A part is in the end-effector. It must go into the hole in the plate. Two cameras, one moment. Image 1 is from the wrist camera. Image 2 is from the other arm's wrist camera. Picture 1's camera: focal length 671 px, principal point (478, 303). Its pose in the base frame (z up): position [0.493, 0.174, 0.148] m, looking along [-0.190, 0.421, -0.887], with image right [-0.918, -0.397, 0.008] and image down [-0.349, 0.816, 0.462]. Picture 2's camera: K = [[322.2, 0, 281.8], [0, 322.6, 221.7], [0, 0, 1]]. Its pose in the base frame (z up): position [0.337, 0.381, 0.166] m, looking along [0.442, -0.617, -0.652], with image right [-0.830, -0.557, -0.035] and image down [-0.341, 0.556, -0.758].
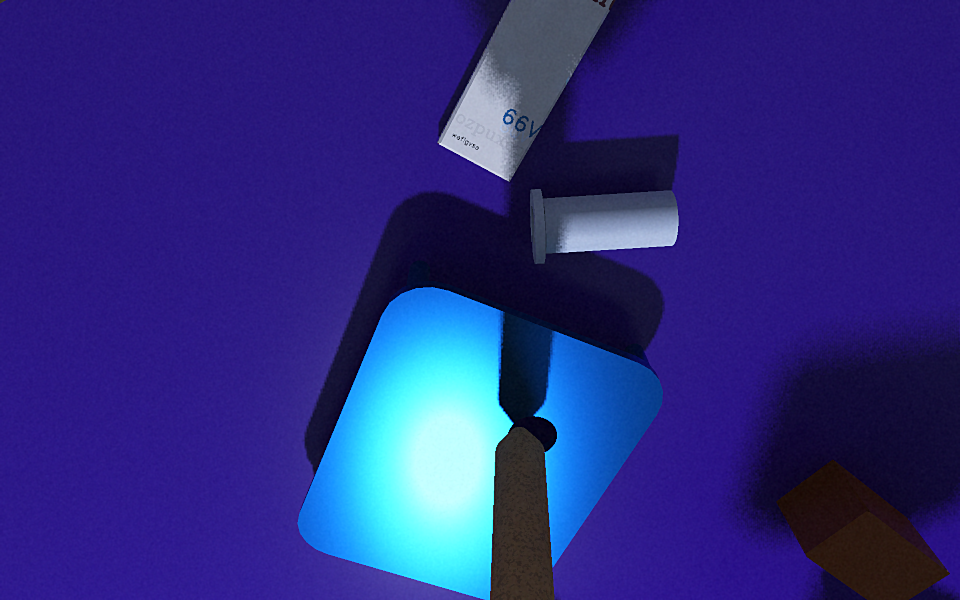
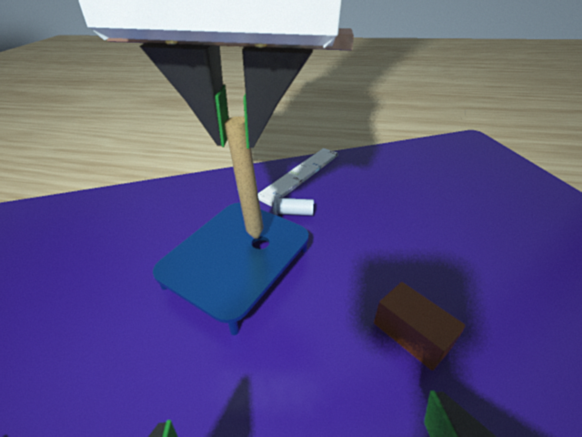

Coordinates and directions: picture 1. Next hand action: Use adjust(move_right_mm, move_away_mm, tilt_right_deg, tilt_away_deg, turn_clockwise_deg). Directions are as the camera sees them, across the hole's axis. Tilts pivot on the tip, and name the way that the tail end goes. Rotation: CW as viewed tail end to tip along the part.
adjust(3.0, 3.3, 3, 1, 0)
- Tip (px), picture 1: (519, 434)
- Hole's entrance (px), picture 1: (532, 436)
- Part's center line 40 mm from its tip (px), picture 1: (521, 568)
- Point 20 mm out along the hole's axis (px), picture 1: (539, 494)
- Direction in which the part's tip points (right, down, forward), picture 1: [0.04, -0.45, 0.89]
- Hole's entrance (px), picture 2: (260, 242)
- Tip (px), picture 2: (256, 235)
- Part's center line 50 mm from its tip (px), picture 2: (244, 170)
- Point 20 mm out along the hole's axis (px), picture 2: (257, 219)
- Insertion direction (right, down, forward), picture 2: [0.03, 0.76, 0.65]
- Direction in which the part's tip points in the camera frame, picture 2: [0.08, 0.77, 0.63]
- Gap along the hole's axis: 2.9 mm
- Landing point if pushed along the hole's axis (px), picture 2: (256, 239)
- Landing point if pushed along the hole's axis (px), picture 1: (518, 426)
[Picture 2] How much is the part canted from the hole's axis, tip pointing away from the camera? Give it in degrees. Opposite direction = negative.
-1.7
